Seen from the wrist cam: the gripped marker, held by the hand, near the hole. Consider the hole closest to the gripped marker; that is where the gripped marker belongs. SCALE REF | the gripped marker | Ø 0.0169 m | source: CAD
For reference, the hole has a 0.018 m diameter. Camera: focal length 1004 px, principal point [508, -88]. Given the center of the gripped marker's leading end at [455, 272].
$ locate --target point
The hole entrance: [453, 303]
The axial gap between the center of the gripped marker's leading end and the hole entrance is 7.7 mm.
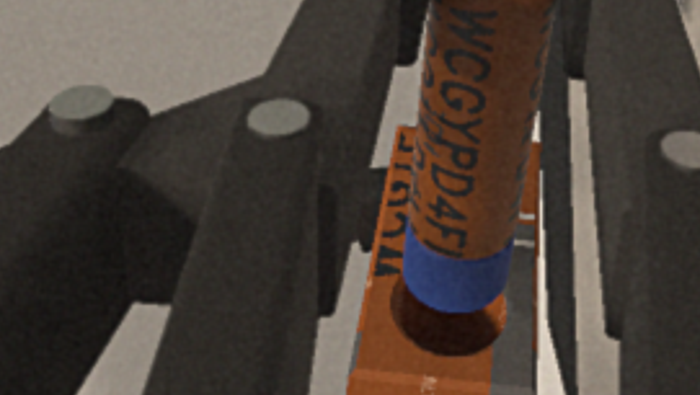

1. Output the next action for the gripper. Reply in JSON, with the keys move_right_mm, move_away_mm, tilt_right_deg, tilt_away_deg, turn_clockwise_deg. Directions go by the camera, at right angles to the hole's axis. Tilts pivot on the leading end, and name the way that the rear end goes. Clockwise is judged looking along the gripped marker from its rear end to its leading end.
{"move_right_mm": 0.4, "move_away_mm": 0.3, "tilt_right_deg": 0, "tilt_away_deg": 0, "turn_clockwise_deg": 0}
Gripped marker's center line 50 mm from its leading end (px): [490, 17]
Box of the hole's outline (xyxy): [397, 259, 507, 351]
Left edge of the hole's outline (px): [398, 295]
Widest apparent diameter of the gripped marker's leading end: 93 px
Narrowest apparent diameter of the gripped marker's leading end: 75 px
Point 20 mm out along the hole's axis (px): [465, 215]
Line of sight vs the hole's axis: 39 degrees
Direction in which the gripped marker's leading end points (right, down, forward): [-0.12, 0.86, 0.49]
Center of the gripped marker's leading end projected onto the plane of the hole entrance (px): [450, 304]
